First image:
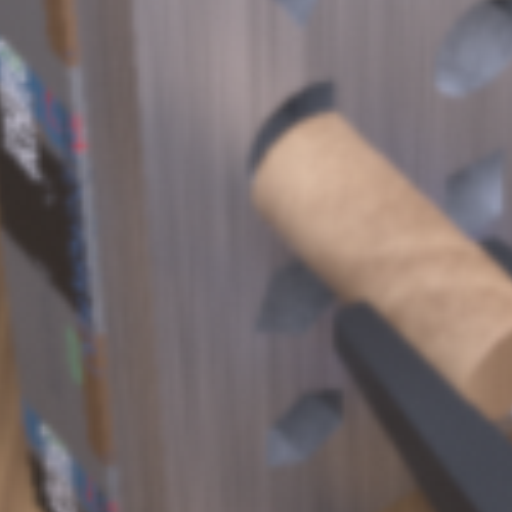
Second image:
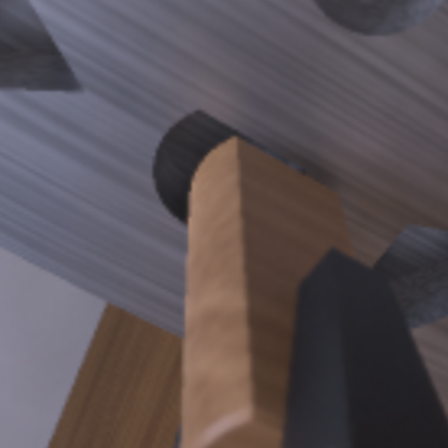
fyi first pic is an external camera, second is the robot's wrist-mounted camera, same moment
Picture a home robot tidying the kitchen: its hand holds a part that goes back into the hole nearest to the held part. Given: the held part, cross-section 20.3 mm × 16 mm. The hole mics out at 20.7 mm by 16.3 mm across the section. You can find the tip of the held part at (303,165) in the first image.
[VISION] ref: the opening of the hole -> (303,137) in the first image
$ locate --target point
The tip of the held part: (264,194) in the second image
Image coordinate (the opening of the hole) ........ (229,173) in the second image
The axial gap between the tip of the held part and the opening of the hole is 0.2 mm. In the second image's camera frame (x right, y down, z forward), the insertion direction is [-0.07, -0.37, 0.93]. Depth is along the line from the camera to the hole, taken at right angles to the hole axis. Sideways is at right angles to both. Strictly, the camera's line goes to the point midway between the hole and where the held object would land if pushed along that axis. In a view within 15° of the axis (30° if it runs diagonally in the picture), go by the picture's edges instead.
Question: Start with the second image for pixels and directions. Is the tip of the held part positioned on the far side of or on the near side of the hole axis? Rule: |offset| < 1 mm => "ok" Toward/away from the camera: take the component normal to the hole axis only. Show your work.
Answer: The second image: tip at (264,194), hole at (229,173)
The first image: tip at (303,165), hole at (303,137)
Let g be the gap along the axis, d the offset away from the second image's camera, and s the offset to the right in the second image
s ≈ 4.6 mm
In the second image it looks 3.1 mm out along the axis: 0.49 g + 0.87 d - 0.04 s = 3.1
In the first image it looks 3.0 mm out along the axis: 0.82 g + 0.06 d + 0.57 s = 3.0
Solving: g = 0.2 mm, d = 3.7 mm
Final answer: far side

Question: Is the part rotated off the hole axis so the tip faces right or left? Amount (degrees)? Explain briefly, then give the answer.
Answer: Tip at (264,194)
30 mm back along its center line: (279,336)
If it were straight, that would be at (279,336)
The difference has a component of 0.0 px right
At about 9.38 px/mm, that's 0.0 / 9.38 = 0.0 mm
Its tail end leans asin(0.0 / 30) = 0° that way
Final answer: 0°

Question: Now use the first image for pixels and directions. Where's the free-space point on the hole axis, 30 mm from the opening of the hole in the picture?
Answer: (425,255)

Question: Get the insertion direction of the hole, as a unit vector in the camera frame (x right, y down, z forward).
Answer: [-0.60, -0.57, 0.56]

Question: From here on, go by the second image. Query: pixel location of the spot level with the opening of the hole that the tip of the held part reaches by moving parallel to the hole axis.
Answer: (264,194)

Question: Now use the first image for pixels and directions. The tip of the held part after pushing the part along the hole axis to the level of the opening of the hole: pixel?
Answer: (302,164)

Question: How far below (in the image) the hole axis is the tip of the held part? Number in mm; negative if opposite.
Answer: 3.1

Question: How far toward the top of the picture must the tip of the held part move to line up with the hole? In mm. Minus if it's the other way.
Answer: 3.1

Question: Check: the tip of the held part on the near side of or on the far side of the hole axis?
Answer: far side

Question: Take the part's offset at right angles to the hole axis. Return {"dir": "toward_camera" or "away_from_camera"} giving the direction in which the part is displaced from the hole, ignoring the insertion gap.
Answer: {"dir": "away_from_camera"}
